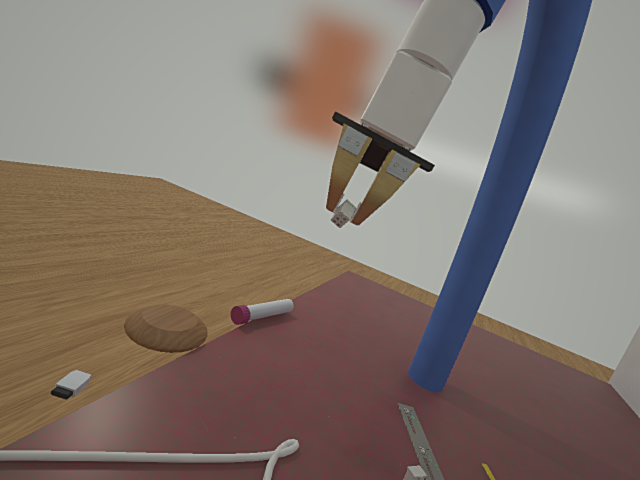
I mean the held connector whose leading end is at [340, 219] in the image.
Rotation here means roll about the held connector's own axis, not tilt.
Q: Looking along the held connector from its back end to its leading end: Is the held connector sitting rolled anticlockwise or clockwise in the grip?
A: Anticlockwise

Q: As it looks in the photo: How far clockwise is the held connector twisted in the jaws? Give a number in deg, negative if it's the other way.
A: +16

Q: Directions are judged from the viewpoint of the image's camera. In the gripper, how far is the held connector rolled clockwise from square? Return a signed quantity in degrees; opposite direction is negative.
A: +16

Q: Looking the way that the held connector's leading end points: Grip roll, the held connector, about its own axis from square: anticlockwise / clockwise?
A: Anticlockwise
